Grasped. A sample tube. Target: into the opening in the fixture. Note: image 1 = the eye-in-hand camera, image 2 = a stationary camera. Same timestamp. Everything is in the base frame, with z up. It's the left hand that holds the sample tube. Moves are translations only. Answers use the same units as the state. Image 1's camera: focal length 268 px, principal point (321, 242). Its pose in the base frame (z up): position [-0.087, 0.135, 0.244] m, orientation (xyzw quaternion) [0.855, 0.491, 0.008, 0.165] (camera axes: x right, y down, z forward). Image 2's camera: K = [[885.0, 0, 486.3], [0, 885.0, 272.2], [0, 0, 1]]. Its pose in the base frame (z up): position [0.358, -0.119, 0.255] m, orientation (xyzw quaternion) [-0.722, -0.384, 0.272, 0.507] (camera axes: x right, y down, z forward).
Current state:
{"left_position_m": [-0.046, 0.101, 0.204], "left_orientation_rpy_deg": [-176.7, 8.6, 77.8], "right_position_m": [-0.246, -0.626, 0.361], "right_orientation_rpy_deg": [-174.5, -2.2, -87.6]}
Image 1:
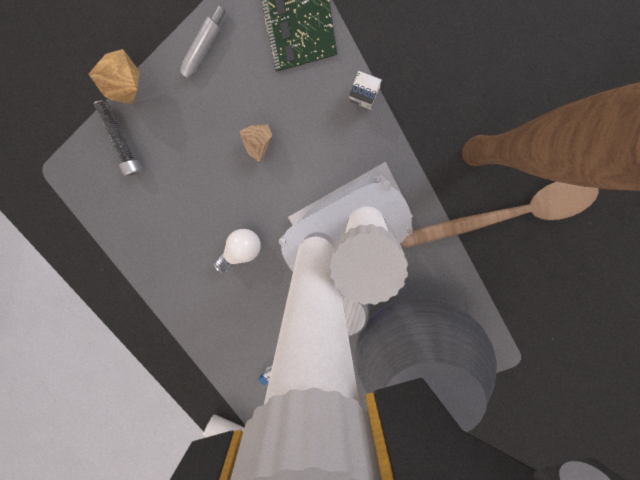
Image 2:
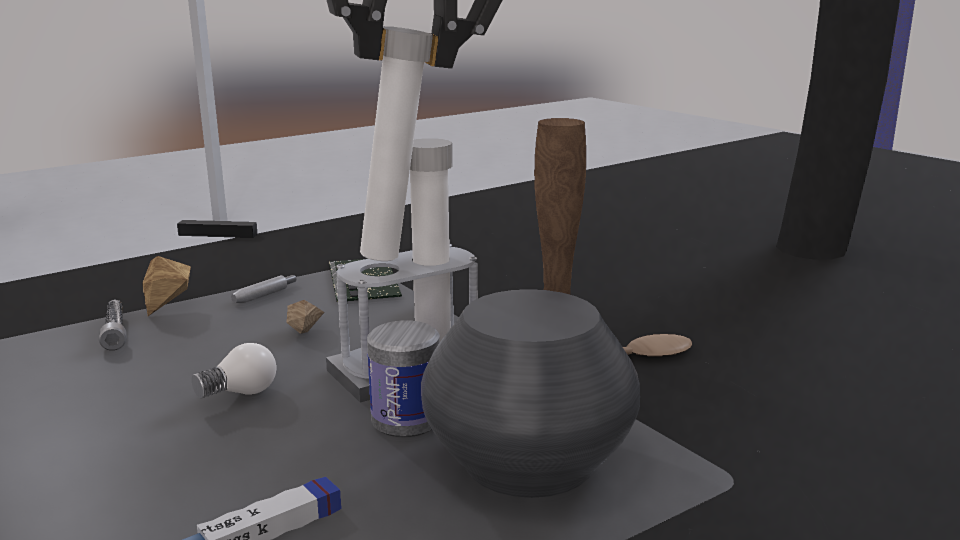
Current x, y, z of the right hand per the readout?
[-0.246, -0.626, 0.361]
